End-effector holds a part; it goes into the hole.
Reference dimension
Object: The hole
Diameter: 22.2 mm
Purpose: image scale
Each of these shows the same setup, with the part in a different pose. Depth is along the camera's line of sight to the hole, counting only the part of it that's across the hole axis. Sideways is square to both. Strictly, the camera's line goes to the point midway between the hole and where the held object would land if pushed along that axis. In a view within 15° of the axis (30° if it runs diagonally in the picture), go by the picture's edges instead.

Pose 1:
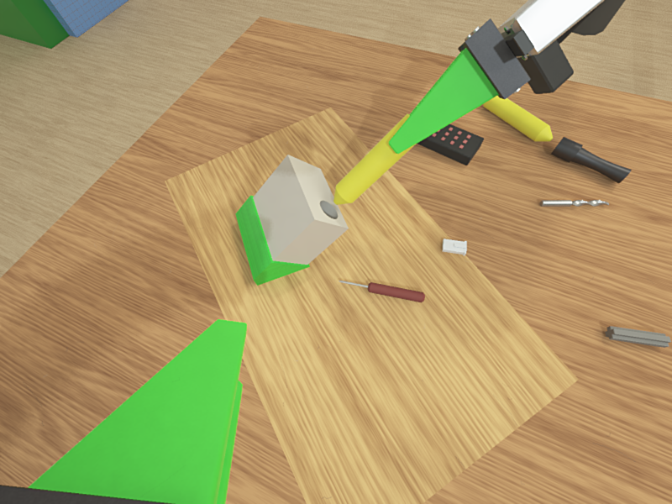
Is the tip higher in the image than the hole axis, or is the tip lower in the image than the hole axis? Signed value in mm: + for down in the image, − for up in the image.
-0.5
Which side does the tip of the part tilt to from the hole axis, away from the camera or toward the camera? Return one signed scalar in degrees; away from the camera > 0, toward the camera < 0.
0
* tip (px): (335, 202)
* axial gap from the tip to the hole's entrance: 7.3 mm

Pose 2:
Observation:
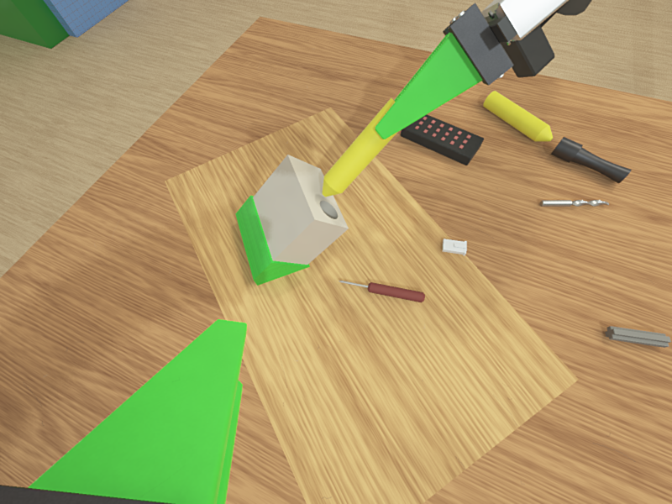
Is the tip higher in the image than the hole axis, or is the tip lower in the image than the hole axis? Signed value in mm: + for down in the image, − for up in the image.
-12.7
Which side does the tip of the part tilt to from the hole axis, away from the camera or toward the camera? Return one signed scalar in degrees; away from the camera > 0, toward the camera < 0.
-6
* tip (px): (324, 195)
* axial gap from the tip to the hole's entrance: 7.0 mm

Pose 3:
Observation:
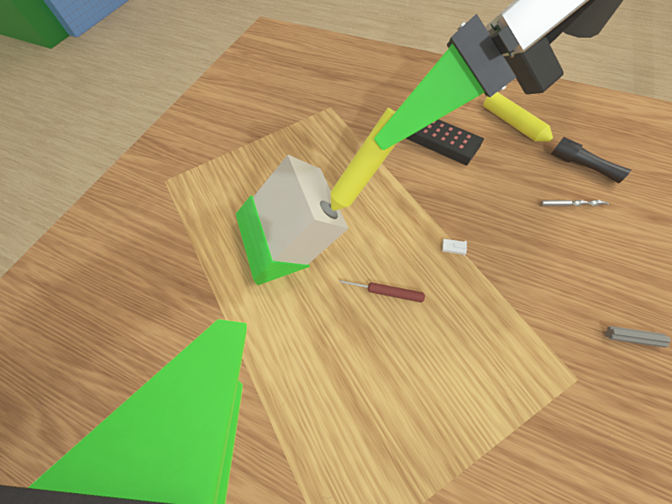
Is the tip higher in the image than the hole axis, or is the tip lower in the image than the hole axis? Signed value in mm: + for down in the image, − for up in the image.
+2.2
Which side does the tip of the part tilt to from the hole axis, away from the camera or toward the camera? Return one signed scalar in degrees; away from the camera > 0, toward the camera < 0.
+1
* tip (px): (333, 209)
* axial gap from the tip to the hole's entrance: 3.6 mm

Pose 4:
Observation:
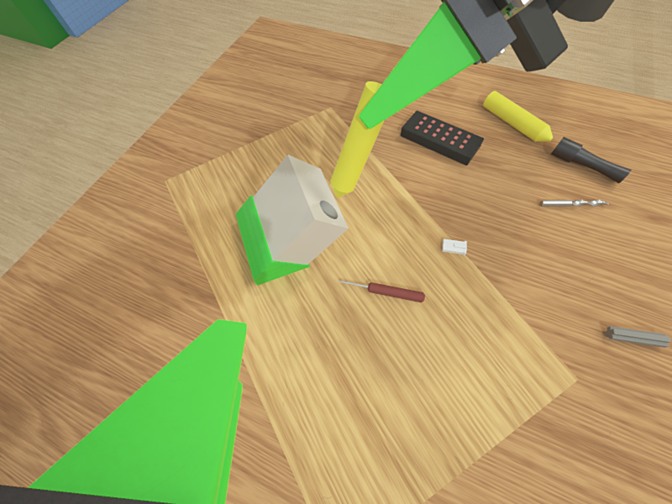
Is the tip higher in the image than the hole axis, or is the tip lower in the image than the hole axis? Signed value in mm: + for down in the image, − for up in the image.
-3.6
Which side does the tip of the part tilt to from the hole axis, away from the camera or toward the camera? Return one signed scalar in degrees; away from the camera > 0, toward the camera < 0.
+16
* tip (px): (337, 195)
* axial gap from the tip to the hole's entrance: 16.4 mm

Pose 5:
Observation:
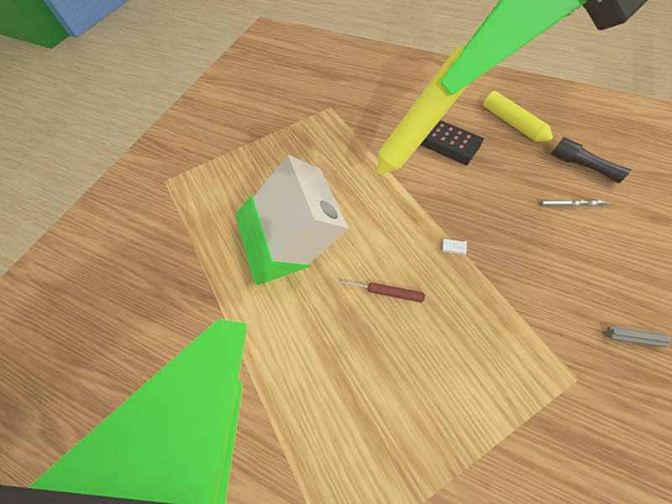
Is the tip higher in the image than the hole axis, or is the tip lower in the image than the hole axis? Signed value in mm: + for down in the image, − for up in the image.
+7.0
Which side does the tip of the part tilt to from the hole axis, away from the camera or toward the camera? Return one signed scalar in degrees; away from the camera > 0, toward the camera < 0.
+2
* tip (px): (379, 172)
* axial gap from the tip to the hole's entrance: 60.7 mm

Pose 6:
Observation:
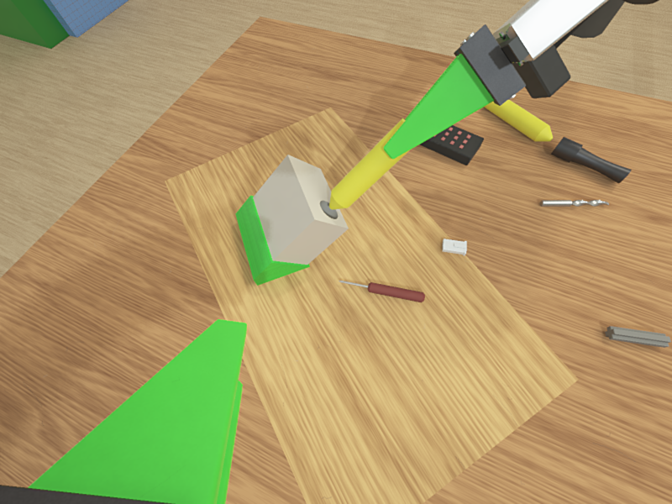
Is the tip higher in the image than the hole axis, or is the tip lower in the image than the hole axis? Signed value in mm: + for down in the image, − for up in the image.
-0.1
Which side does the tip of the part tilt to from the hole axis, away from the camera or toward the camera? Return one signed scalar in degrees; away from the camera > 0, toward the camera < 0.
0
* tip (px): (331, 207)
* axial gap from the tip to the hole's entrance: 3.0 mm

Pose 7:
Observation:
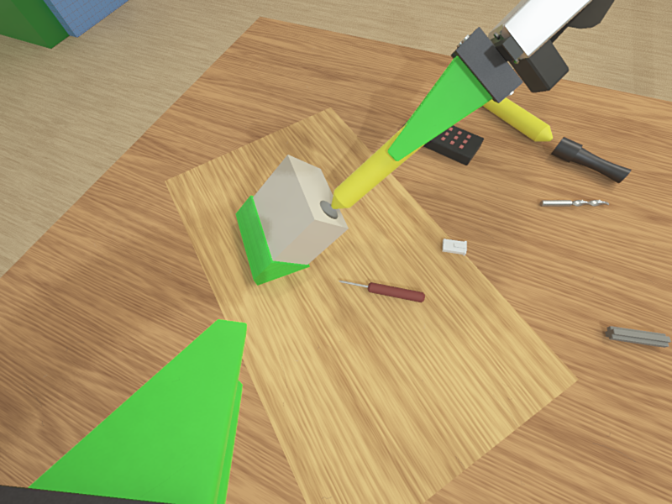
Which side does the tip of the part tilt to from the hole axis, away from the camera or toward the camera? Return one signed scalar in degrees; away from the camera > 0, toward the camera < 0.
-2
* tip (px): (332, 207)
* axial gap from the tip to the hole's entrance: 2.4 mm
